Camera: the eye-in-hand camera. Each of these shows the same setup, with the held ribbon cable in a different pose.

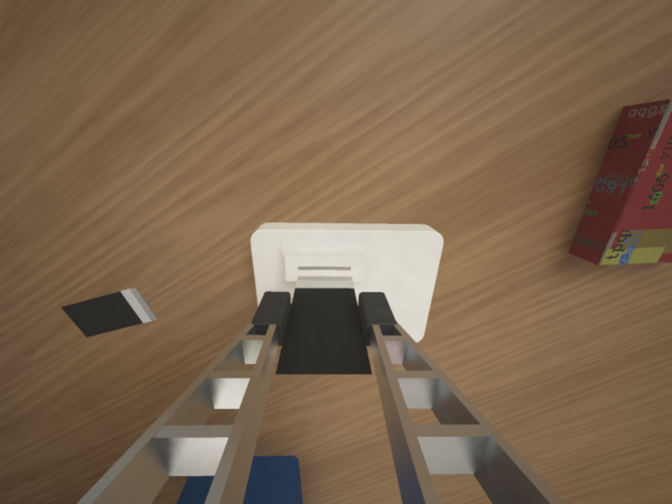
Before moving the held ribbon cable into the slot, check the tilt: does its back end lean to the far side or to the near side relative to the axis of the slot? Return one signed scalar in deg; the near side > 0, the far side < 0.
-0.1
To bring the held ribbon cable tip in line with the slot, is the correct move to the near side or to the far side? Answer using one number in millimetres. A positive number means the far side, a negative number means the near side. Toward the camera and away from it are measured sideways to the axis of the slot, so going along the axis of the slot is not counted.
0
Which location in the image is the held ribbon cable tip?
(324, 277)
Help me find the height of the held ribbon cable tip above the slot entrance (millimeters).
8 mm

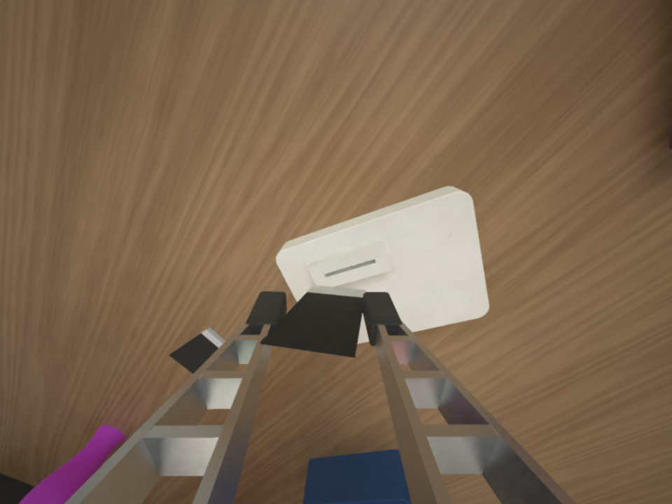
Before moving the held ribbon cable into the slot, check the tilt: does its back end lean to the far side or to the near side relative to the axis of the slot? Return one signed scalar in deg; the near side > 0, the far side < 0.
+15.5
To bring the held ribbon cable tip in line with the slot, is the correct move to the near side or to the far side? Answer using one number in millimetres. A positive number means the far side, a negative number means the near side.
-6
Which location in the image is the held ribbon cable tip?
(338, 288)
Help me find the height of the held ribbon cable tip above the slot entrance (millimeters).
9 mm

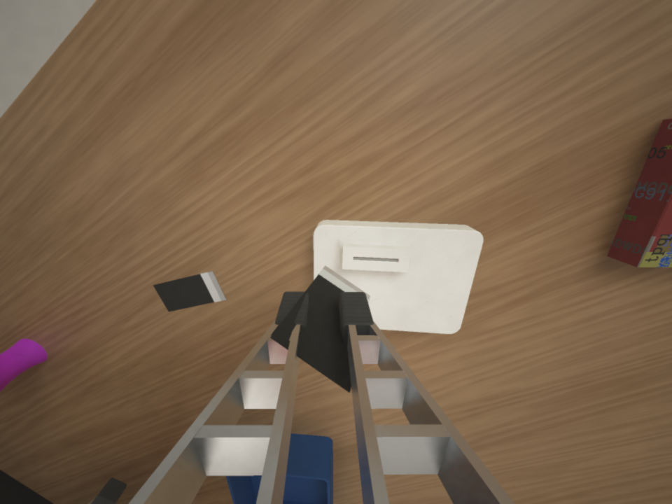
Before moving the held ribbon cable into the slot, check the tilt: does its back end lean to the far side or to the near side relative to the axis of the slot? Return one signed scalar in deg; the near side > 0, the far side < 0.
+4.1
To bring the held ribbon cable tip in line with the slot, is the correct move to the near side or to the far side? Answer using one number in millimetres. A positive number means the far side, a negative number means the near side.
+4
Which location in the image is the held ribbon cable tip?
(347, 281)
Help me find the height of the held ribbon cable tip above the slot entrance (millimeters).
31 mm

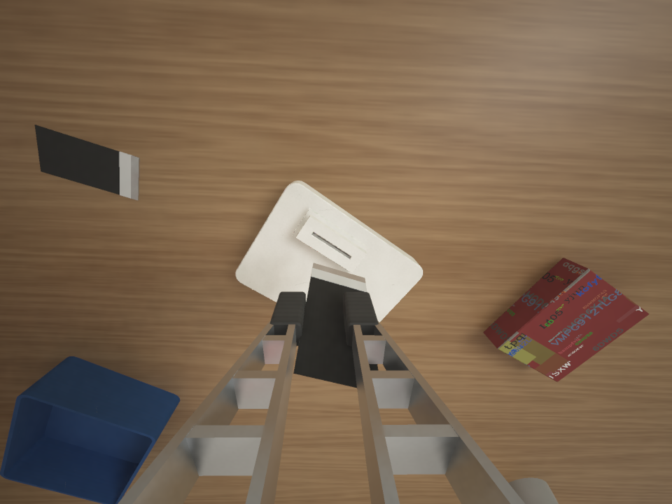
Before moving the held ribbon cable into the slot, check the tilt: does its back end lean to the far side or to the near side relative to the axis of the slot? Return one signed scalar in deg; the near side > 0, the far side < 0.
-7.7
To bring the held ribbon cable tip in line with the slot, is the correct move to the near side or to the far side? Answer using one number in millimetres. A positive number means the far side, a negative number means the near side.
-2
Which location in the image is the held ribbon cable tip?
(339, 271)
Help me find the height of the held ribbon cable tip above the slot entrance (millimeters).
26 mm

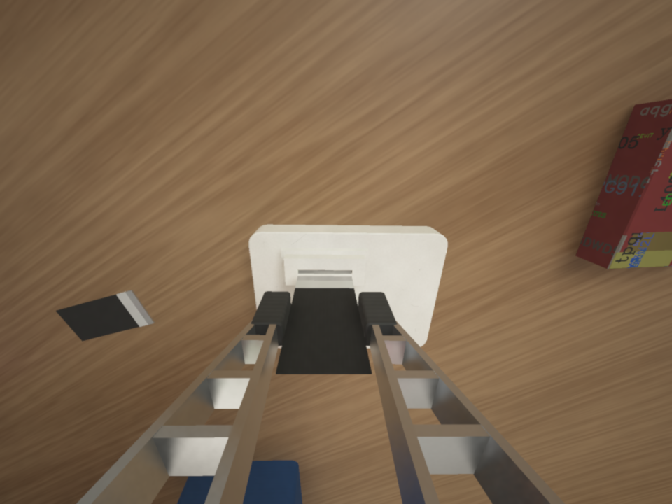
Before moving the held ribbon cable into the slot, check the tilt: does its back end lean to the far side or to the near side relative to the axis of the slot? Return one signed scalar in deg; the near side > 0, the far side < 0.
0.0
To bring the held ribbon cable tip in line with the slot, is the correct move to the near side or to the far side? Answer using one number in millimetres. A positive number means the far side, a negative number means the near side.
0
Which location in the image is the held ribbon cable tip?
(324, 277)
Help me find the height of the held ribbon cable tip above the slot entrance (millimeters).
5 mm
